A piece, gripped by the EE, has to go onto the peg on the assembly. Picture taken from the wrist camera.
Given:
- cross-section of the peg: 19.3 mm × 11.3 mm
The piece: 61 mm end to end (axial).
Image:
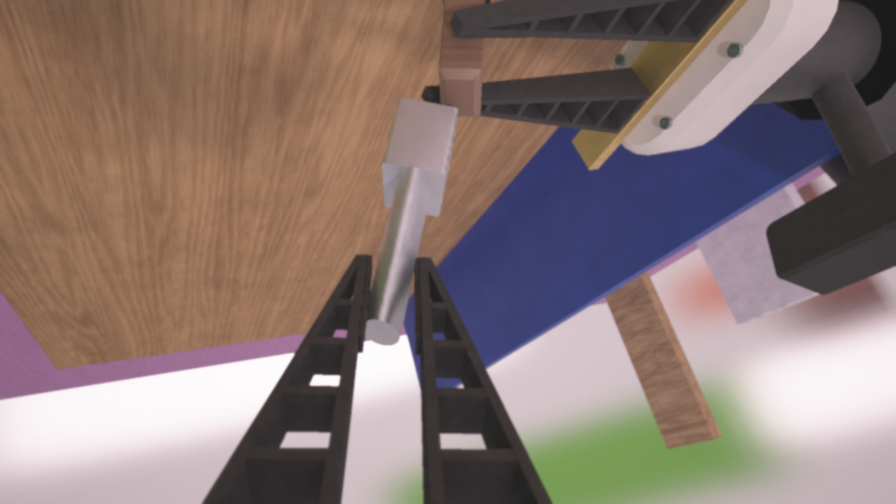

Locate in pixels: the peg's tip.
(460, 99)
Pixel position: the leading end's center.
(426, 128)
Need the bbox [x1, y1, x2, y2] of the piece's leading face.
[398, 95, 458, 156]
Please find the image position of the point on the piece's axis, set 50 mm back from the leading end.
(390, 290)
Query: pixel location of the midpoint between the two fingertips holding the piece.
(393, 264)
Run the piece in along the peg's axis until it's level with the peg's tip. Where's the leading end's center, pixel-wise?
(427, 120)
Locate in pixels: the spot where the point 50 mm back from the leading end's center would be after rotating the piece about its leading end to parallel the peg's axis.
(412, 293)
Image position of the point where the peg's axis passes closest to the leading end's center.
(459, 107)
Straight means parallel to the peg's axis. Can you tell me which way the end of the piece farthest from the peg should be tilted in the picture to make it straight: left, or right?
Right
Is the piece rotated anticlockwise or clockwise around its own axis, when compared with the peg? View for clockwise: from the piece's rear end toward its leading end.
Clockwise
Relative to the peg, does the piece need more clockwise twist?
No.
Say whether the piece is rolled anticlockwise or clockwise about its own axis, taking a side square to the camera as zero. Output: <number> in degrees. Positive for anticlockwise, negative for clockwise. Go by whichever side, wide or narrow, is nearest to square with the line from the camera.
5
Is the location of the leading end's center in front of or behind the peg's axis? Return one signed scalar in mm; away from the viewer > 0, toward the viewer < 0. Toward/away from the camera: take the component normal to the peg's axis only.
11
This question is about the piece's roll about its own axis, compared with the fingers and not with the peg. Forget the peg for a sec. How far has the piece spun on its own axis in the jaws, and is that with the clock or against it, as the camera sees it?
2 degrees against the clock
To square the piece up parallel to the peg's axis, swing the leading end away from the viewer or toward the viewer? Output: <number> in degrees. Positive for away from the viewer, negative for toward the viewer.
-1
